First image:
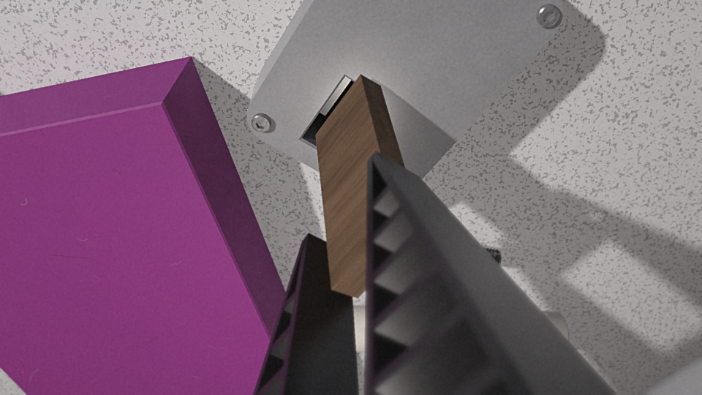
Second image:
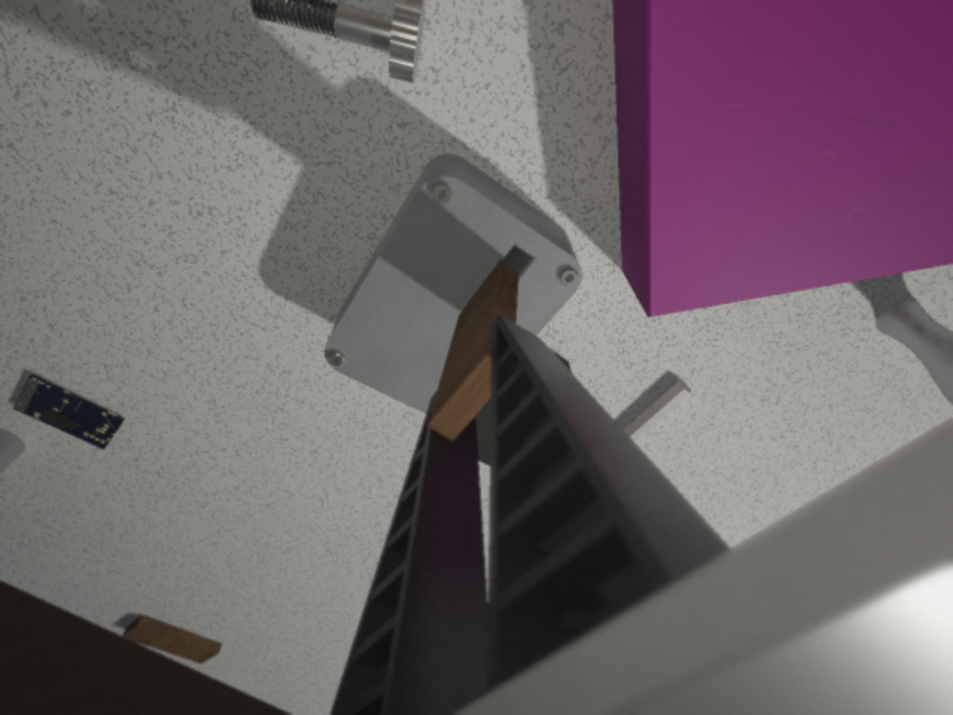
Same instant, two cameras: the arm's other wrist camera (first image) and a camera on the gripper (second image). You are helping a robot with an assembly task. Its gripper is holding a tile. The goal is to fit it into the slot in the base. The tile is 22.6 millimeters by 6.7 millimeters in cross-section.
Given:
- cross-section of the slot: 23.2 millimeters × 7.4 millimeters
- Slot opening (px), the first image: [333, 115]
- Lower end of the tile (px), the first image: [347, 110]
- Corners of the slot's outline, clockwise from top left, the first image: [345, 77], [367, 91], [322, 151], [301, 138]
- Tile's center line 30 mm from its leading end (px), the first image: [360, 179]
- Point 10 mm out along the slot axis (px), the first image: [332, 133]
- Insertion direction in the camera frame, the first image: [0.00, -0.59, 0.81]
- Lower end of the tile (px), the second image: [488, 294]
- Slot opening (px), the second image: [500, 281]
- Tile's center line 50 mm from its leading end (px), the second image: [471, 384]
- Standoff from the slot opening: 2.6 mm
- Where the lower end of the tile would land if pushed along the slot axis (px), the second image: [487, 290]
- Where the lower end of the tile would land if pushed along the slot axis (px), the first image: [347, 106]

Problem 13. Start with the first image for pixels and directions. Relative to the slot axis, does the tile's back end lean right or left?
Right

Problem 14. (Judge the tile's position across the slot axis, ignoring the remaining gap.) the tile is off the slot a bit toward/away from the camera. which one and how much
toward, 3.1 mm

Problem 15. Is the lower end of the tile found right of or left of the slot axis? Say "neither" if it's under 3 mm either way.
Right

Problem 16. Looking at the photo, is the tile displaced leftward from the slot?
No

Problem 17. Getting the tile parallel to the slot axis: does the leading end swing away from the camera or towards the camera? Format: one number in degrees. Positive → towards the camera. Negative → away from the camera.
-5
